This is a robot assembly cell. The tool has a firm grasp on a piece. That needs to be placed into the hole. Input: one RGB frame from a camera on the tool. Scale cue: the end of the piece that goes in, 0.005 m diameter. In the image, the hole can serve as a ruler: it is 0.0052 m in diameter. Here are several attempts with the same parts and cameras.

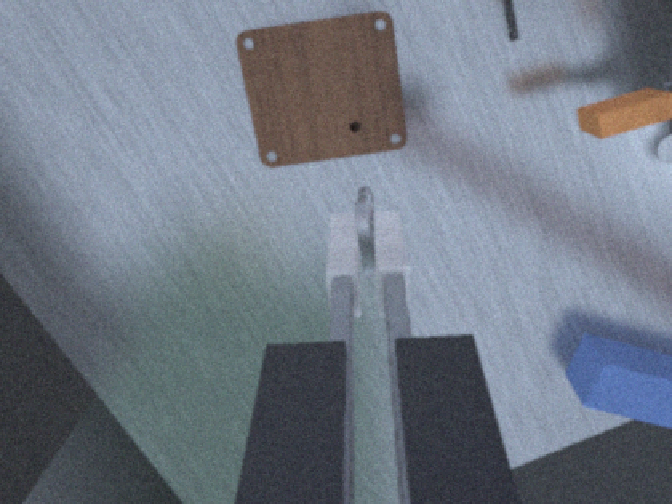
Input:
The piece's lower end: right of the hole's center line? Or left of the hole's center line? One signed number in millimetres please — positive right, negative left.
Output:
3.4
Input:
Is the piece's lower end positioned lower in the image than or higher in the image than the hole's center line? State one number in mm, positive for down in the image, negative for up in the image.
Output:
8.0

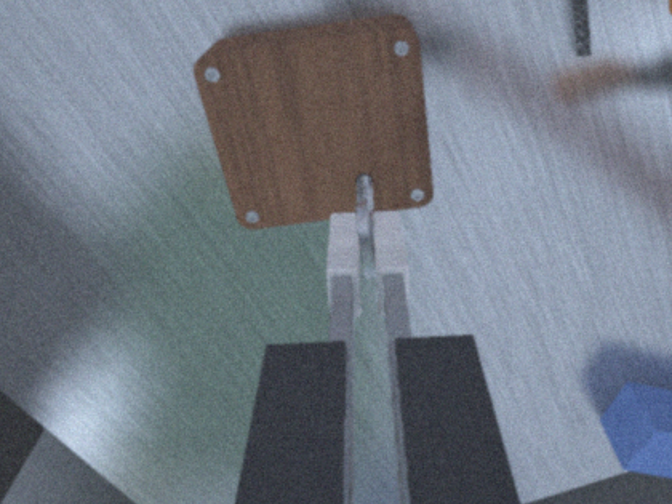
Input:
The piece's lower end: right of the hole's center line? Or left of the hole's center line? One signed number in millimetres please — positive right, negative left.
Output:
0.0
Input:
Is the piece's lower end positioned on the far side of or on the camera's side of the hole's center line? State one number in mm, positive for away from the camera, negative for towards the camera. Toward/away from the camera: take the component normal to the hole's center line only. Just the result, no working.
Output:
0.0

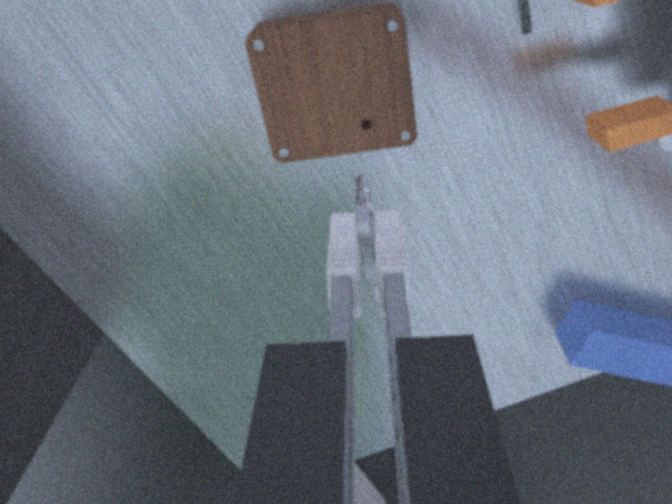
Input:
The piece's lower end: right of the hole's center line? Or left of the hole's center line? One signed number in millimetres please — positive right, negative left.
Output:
-2.9
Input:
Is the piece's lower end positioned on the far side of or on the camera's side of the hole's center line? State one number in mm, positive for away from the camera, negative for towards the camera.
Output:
-7.3

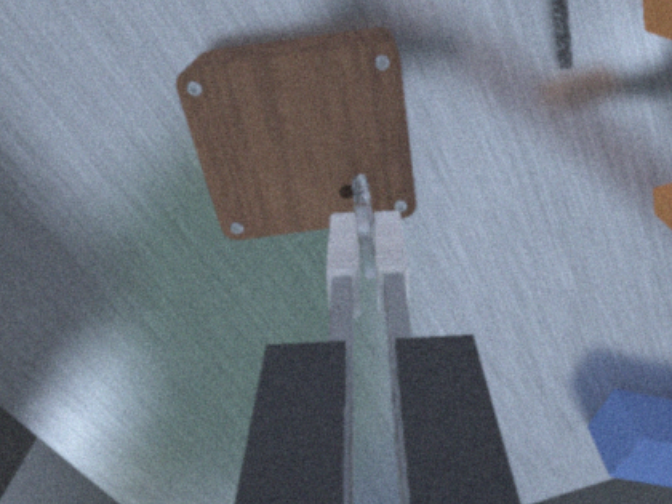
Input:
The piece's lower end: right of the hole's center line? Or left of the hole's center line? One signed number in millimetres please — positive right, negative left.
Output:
4.2
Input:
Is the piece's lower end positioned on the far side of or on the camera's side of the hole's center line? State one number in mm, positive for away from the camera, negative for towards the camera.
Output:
-4.2

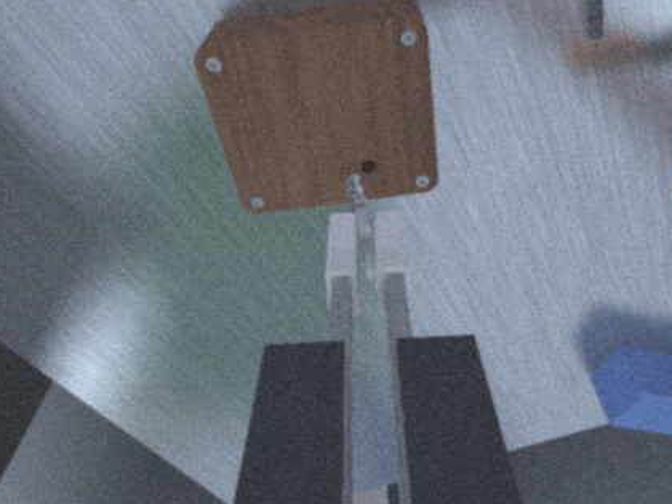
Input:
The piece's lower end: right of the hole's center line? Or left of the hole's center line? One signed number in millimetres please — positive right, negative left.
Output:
-5.1
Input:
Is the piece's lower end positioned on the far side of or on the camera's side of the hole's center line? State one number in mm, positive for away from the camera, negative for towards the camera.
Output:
3.4

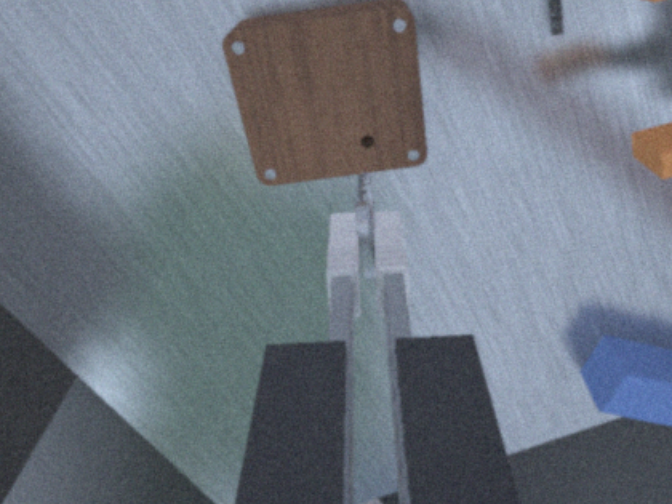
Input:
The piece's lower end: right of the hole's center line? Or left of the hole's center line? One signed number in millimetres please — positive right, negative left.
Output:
-1.4
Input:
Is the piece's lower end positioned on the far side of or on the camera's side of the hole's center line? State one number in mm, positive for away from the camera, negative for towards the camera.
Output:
-0.6

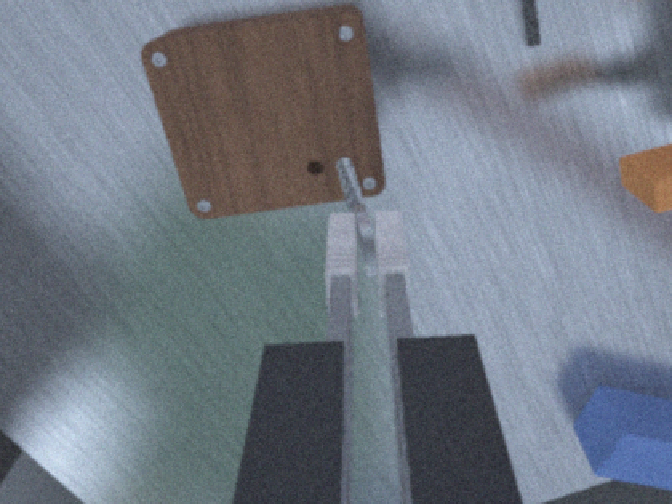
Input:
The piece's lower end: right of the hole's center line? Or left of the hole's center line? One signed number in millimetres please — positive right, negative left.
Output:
8.9
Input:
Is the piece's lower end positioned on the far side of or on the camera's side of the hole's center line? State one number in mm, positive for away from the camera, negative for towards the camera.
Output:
-4.7

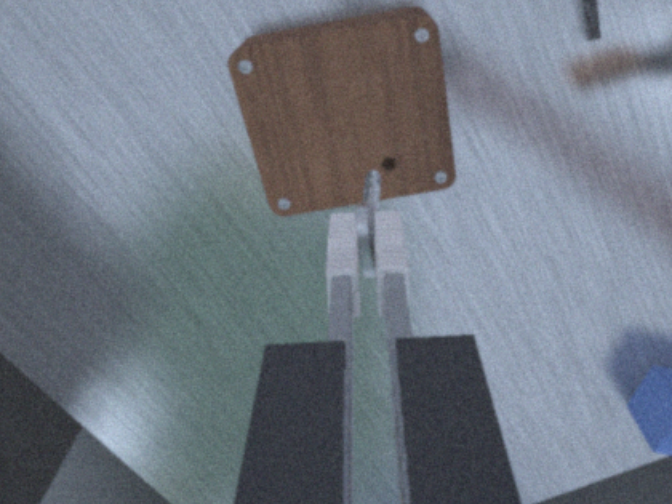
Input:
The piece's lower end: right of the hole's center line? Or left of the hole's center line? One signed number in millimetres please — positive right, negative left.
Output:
-5.7
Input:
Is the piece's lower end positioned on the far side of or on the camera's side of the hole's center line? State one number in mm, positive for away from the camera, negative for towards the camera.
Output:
-1.0
